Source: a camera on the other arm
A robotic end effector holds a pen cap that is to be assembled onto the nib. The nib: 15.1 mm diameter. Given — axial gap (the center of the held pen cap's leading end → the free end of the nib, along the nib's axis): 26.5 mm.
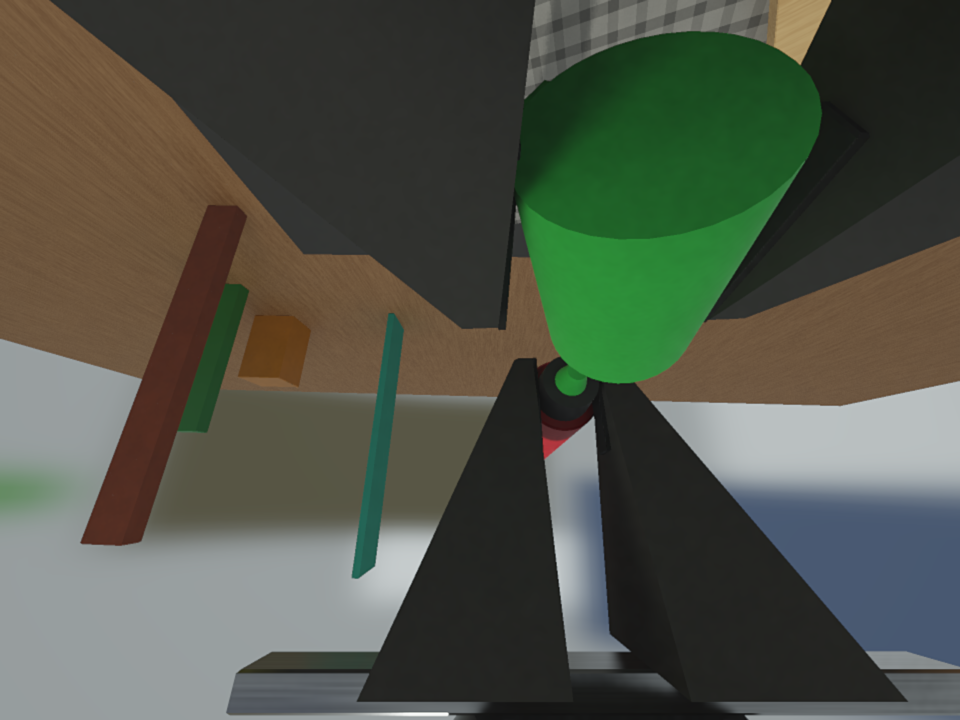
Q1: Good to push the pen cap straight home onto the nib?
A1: Not yet. Tilt the pen cap's back end 16° right, pivoting on its leading end. Shift the pen cap 0.0009 m right and 0.0023 m up in the image. Then guide it straight on.
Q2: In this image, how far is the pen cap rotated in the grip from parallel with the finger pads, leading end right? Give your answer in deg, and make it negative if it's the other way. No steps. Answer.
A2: 16
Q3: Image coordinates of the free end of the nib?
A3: [577, 370]
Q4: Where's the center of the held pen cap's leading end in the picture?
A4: [616, 319]
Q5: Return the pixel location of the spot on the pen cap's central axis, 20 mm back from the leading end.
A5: [629, 227]
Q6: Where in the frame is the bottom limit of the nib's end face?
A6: [578, 380]
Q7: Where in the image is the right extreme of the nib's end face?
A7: [587, 370]
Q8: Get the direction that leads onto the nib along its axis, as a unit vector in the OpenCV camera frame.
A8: [0.00, 0.41, 0.91]
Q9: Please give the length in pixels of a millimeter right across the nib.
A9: 4.4
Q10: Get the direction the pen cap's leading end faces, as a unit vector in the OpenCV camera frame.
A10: [0.28, 0.36, 0.89]
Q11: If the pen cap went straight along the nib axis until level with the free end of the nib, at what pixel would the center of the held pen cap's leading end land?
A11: [574, 380]
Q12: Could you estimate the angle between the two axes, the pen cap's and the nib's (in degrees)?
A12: 16
